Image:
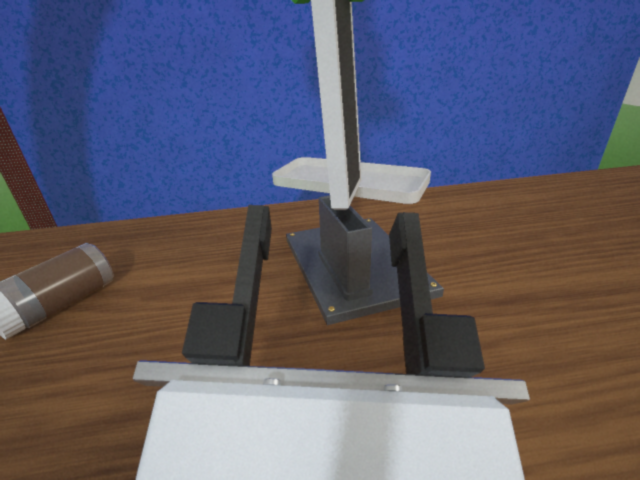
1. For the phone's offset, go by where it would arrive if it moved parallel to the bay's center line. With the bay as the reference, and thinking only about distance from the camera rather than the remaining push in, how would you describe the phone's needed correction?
Further from the camera
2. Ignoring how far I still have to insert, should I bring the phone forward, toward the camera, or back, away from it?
I should bring it back.
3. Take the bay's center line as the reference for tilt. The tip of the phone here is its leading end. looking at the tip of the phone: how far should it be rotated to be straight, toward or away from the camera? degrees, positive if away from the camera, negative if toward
+4°
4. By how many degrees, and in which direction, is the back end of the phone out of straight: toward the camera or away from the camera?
4°, away from the camera
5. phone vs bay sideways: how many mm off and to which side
3.7 mm, right
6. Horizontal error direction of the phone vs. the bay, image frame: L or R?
R
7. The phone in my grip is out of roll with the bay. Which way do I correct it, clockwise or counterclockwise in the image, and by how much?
Counterclockwise, by 31°.
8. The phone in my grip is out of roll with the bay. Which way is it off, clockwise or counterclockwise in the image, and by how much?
Clockwise, by 31°.
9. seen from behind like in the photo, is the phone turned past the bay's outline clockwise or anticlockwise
clockwise
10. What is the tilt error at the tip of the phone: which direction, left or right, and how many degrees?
Right, 4°
